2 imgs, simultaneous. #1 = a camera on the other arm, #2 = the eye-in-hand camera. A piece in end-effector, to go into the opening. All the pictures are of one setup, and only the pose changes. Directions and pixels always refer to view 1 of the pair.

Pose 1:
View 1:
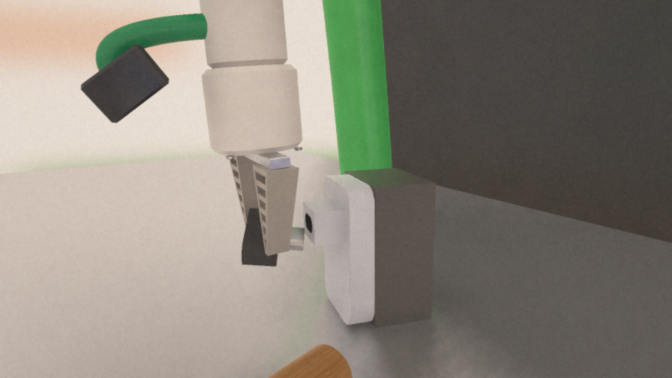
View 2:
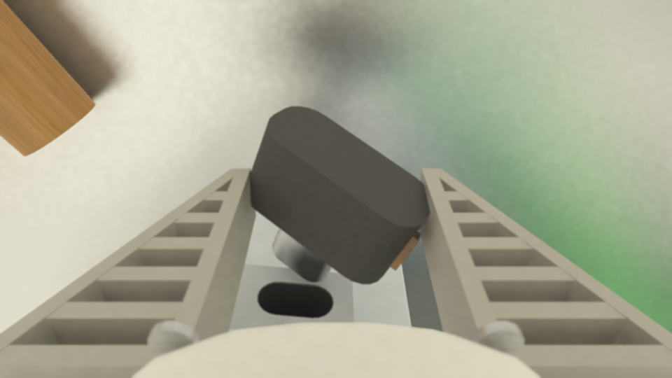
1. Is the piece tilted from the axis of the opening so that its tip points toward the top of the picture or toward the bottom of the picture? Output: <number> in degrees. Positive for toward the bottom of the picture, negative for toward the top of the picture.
+10
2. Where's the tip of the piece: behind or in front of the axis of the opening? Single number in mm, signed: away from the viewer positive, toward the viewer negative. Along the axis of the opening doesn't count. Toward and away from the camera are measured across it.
+3.0
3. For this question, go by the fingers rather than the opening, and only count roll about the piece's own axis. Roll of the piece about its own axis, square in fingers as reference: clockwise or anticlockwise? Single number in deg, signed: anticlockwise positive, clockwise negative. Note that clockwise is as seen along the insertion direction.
-30
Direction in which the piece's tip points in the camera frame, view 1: [1.00, 0.07, 0.06]
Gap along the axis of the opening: 3.4 mm

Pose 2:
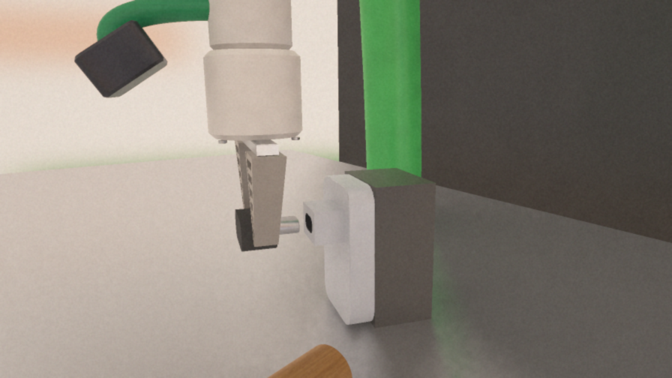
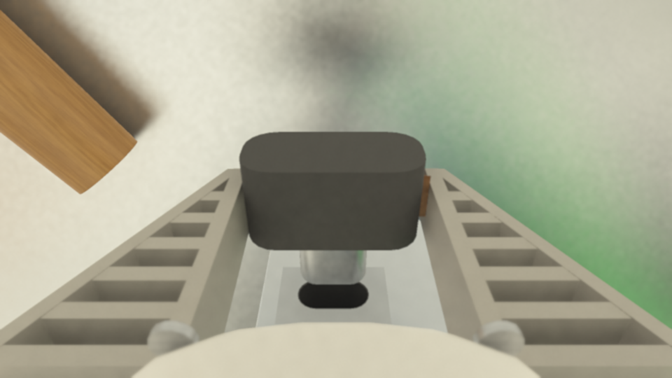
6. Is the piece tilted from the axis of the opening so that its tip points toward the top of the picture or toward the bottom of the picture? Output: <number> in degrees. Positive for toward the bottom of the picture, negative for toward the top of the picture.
0
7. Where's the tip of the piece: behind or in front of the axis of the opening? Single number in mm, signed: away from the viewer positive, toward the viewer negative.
0.0
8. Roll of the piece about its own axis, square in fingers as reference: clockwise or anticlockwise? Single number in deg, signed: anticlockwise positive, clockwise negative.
0
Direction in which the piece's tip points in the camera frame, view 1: [0.96, -0.07, 0.28]
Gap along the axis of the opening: 7.6 mm

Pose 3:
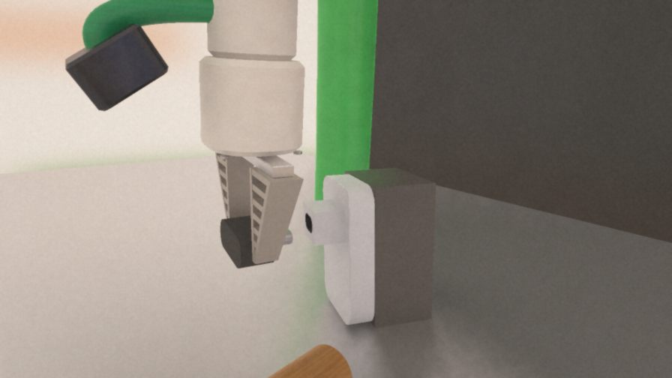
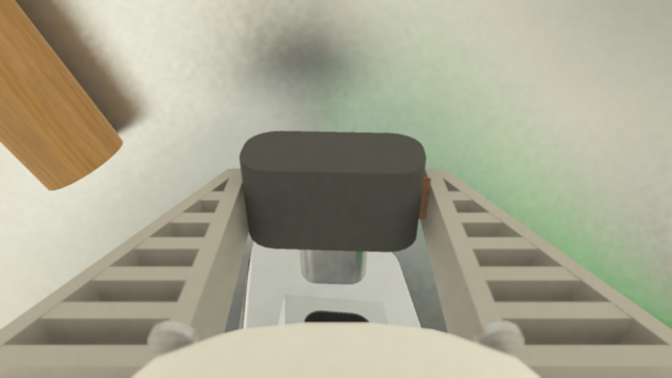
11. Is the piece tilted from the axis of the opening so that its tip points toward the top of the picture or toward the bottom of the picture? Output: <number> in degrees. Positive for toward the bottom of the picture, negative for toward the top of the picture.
-2
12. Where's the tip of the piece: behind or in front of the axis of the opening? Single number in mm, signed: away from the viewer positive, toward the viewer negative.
-2.6
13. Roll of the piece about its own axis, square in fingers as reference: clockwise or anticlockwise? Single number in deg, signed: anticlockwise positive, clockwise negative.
-3
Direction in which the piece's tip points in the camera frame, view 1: [0.87, -0.09, 0.48]
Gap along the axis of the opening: 14.5 mm

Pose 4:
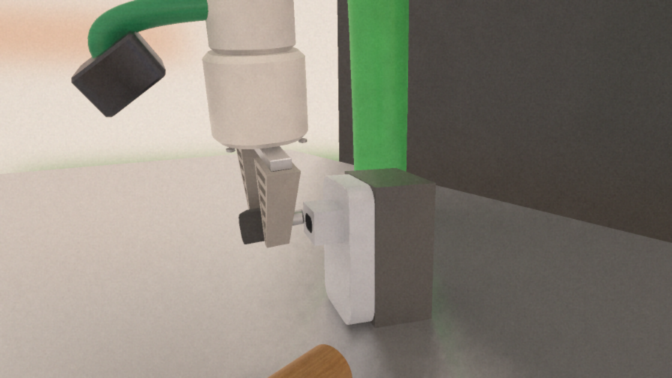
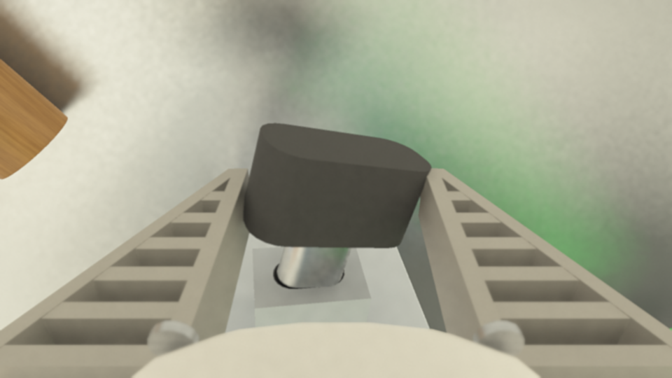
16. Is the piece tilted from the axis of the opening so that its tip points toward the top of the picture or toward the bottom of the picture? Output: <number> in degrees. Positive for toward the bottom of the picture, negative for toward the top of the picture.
-5
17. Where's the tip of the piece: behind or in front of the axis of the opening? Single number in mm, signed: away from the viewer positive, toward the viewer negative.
-2.2
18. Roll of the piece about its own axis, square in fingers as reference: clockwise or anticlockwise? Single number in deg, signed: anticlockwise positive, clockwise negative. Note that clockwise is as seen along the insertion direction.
+23
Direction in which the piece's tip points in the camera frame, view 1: [0.98, -0.18, 0.02]
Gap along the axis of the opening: 3.7 mm

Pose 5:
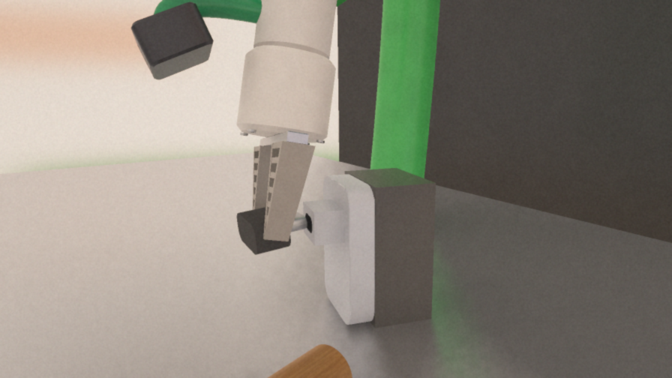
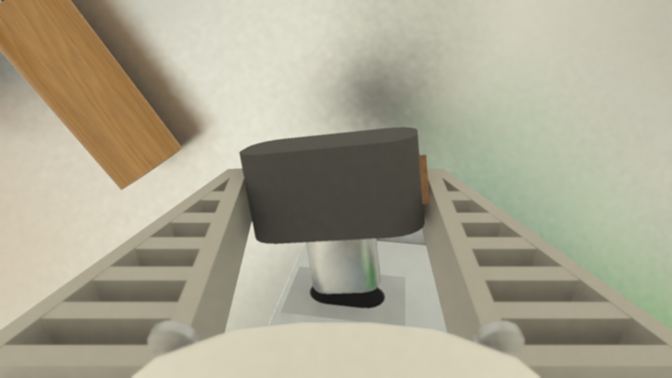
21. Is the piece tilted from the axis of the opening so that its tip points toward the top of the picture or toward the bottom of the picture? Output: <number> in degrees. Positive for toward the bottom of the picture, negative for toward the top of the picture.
-7
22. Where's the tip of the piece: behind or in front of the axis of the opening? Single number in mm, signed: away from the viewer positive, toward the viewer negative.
-0.6
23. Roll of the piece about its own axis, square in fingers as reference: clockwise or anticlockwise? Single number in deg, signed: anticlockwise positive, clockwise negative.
-9
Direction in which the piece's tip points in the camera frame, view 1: [0.89, -0.19, 0.41]
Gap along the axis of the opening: 4.1 mm
